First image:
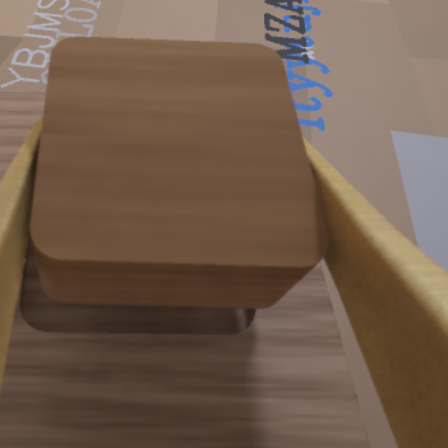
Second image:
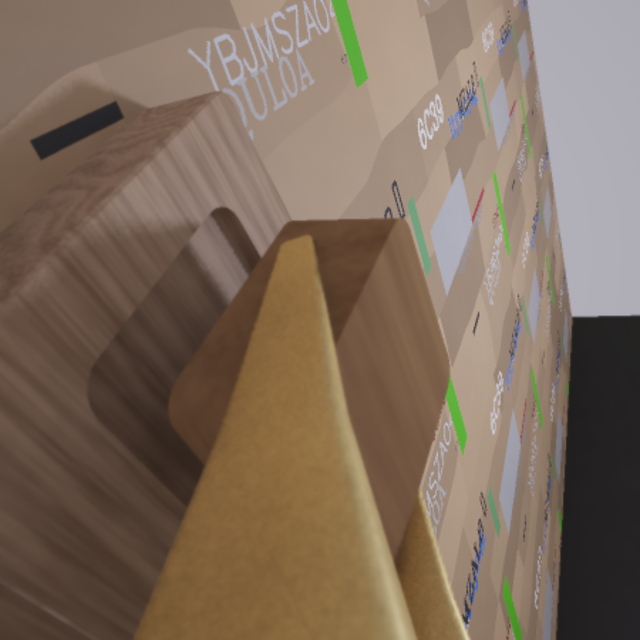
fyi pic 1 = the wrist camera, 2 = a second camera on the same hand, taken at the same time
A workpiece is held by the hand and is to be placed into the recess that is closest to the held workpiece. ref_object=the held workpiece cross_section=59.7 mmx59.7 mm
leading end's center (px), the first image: (158, 193)
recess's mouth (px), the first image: (135, 222)
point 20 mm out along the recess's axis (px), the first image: (137, 186)
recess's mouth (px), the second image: (226, 366)
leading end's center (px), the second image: (287, 378)
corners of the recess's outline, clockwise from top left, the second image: (224, 194), (314, 351), (229, 549), (71, 392)
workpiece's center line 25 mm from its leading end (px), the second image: (379, 390)
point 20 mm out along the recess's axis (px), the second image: (294, 367)
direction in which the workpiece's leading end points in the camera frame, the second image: [-0.89, -0.01, 0.46]
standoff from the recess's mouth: 15 mm
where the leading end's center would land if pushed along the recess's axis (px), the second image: (238, 377)
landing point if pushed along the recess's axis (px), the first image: (154, 219)

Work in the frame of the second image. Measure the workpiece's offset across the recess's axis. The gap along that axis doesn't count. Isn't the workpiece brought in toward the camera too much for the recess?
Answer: No

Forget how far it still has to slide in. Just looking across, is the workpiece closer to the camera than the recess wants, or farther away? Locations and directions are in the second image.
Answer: farther away

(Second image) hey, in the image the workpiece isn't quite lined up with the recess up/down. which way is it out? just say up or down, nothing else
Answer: down

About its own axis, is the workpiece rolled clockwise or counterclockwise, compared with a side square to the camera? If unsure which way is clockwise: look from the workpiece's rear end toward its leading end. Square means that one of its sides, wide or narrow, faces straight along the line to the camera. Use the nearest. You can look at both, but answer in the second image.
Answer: clockwise

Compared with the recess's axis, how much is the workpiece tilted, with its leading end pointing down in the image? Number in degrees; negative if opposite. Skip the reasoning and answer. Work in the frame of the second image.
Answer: -5
